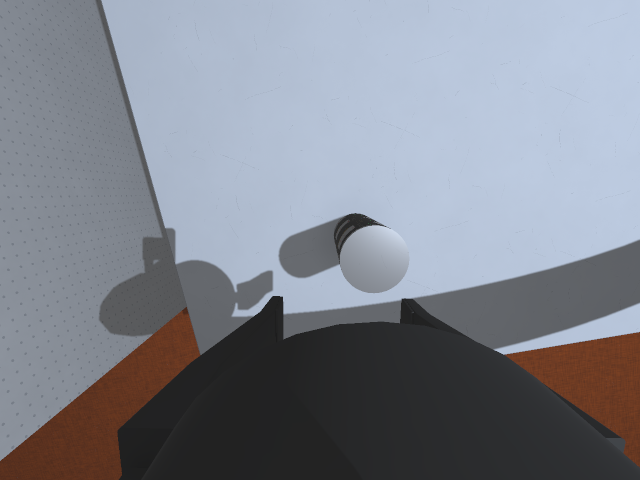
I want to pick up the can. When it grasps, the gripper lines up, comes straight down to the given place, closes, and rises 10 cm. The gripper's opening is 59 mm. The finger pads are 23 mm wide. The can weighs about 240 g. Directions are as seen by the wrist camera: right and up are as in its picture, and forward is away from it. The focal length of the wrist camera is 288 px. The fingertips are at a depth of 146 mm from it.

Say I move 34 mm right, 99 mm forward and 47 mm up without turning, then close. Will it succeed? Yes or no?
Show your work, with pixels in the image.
Open fingertips: (338, 231) and (407, 232)
Their height above the table: 105 mm
Way in: clear.
The fingers overlap it by 29 mm from their tips.
Width at the pads: 51 mm
Once gripped, the pads press on it about 15° from head-on.
Weight: about 240 g
Center of mass: (362, 244), 18 mm horizontally from the middle of where it's gripped
The pads can hold that.
Answer: Yes

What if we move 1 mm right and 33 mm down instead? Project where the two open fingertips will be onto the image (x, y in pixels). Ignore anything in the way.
(285, 384) and (402, 386)

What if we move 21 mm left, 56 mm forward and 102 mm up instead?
(263, 151) and (347, 152)

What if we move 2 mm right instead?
(287, 318) and (404, 320)

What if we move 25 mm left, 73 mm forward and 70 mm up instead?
(263, 200) and (340, 201)

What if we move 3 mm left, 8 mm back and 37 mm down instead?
(275, 401) and (398, 403)

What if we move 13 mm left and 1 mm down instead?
(258, 319) and (375, 321)

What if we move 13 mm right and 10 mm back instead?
(307, 323) and (432, 326)

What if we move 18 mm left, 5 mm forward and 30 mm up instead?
(250, 258) and (363, 260)
